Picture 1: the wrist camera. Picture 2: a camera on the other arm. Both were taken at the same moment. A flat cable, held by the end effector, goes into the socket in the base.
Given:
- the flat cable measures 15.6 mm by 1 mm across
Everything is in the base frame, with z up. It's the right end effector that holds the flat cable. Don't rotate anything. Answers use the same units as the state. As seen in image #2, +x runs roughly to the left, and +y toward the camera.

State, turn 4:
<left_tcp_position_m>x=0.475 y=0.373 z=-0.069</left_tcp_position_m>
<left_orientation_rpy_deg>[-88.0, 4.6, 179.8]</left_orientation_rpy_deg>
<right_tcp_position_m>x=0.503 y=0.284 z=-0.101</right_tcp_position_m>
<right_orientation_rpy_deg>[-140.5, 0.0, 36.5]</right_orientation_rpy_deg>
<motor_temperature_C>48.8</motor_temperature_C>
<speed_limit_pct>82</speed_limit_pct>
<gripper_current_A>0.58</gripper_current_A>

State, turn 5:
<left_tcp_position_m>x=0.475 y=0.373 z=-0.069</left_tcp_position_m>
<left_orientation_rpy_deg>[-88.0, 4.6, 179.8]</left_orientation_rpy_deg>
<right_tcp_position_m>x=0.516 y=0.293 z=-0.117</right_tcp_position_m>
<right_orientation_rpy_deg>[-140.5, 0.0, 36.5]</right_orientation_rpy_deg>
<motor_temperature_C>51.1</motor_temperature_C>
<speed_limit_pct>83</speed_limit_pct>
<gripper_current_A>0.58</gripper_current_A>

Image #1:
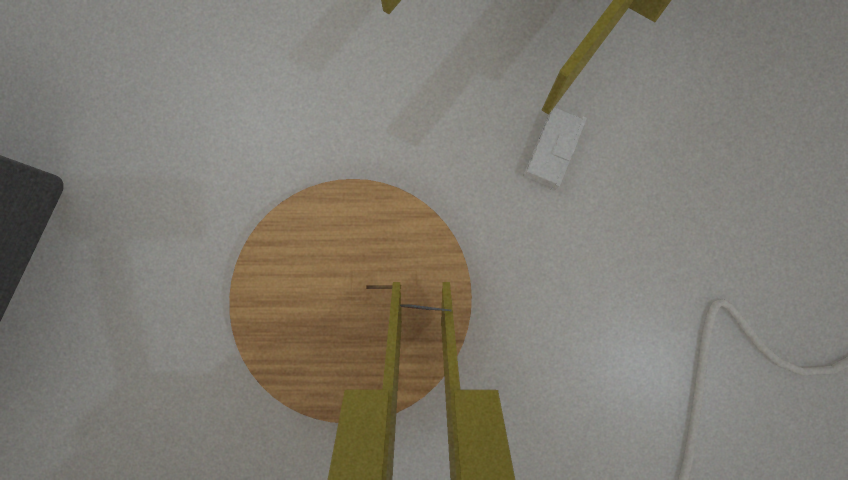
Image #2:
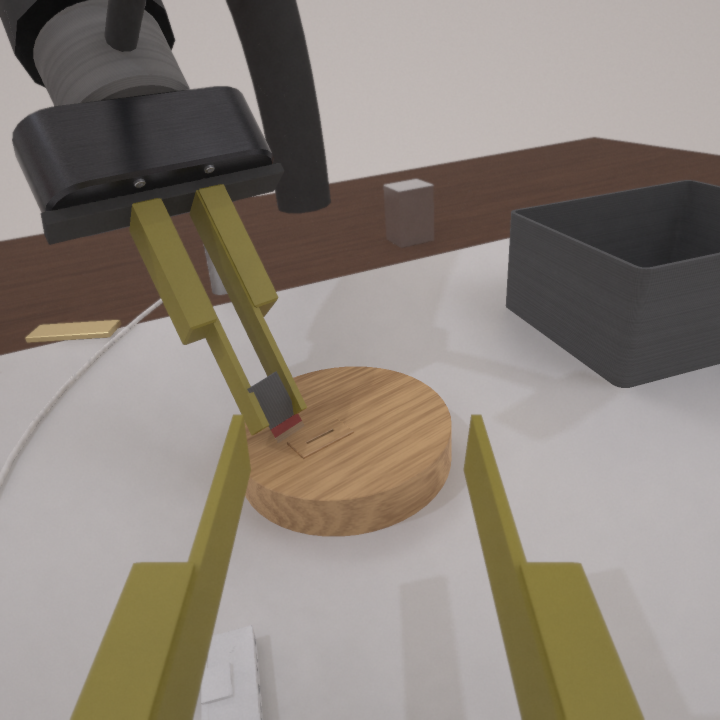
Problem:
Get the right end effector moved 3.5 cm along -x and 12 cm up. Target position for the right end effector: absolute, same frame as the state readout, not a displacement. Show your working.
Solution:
Now at x=0.516 y=0.293 z=-0.117
Move by x=-0.035 y=0.000 z=0.120
x: 0.516 - 0.035 = 0.481
y: 0.293 + 0.000 = 0.293
z: -0.117 + 0.120 = 0.003
Answer: x=0.481 y=0.293 z=0.003
